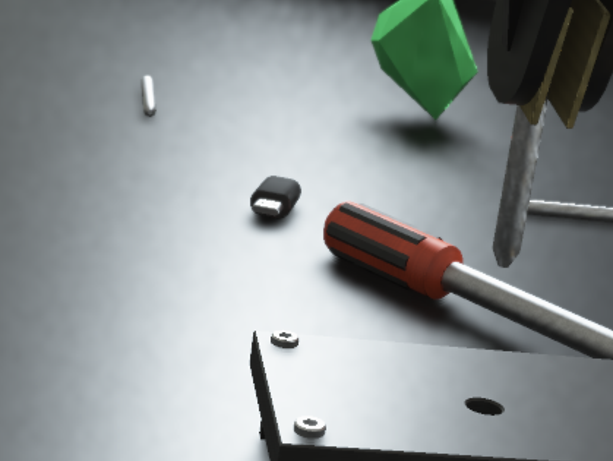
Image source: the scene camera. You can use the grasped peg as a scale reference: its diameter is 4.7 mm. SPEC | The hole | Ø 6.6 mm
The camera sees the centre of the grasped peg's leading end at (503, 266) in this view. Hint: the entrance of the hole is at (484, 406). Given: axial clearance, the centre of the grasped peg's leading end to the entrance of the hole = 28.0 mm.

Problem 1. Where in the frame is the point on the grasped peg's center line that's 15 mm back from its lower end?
(519, 177)

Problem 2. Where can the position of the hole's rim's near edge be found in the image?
(483, 413)

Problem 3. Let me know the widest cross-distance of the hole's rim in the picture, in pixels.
36

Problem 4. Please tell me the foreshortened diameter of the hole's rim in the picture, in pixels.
14

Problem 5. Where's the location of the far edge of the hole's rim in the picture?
(485, 399)

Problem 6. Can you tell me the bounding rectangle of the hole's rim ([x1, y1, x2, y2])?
[466, 398, 502, 414]

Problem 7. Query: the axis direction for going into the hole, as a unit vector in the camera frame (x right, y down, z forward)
[-0.14, 0.88, 0.45]

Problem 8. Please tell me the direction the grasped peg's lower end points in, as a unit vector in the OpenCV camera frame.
[-0.12, 0.92, 0.38]

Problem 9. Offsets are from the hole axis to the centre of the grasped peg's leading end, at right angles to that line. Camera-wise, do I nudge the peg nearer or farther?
farther

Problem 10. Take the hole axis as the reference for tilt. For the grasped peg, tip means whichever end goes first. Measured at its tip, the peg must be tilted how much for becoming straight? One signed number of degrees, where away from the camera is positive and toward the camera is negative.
+4°

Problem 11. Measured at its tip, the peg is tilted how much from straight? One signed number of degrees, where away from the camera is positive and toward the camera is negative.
-4°

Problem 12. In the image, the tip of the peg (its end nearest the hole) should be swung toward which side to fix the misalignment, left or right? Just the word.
left

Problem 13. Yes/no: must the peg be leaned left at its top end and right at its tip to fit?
no

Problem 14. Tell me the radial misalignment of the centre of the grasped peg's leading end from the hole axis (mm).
5.4
